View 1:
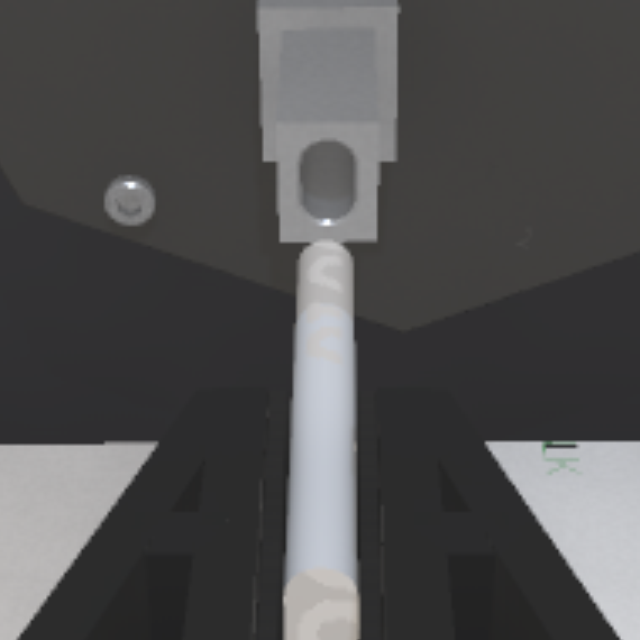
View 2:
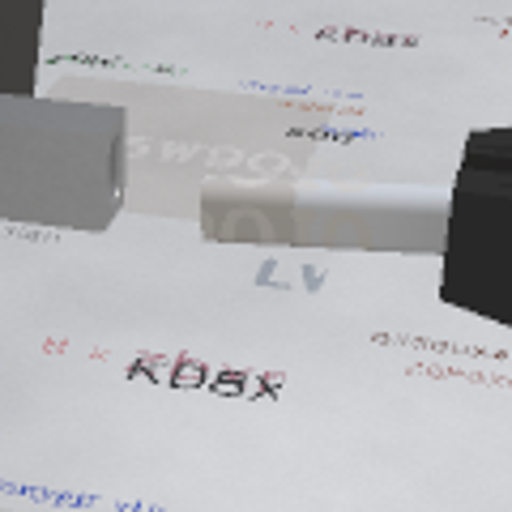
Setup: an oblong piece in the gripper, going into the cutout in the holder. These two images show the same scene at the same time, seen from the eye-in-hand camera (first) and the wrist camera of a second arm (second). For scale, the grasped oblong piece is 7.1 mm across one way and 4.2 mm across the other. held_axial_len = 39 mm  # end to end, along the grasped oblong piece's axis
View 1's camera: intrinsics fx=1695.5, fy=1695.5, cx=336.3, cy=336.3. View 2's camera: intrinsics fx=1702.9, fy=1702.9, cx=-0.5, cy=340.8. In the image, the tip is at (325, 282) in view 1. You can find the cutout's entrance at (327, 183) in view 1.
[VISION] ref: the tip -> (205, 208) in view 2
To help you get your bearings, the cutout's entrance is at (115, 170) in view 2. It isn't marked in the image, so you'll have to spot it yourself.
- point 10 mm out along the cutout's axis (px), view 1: (327, 250)
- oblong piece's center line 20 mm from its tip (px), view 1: (323, 429)
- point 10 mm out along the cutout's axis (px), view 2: (209, 181)
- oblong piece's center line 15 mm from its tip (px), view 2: (352, 215)
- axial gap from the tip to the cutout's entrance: 10 mm
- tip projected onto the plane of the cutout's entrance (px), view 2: (114, 196)
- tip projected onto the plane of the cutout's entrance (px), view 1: (326, 215)

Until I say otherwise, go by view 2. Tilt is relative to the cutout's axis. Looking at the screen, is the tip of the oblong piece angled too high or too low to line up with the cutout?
Too low

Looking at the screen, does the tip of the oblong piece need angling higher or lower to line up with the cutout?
Higher

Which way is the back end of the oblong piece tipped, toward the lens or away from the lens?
Toward the lens

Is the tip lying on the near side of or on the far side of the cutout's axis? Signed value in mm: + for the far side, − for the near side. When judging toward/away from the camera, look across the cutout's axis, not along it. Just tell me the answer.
1

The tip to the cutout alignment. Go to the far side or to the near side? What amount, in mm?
1 mm to the near side

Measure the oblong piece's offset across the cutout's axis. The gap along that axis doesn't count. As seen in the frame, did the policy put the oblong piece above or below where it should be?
Below

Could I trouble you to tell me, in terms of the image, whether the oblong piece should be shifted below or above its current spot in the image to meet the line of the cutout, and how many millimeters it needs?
Above, 3 mm

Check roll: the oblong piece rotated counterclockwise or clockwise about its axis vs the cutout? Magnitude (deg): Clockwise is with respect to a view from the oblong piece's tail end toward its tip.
0 deg

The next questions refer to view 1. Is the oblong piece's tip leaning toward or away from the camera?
It's leaning away from the camera.

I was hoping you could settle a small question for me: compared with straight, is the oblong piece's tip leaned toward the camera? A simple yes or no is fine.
No

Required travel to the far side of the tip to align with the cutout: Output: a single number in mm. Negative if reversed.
-3
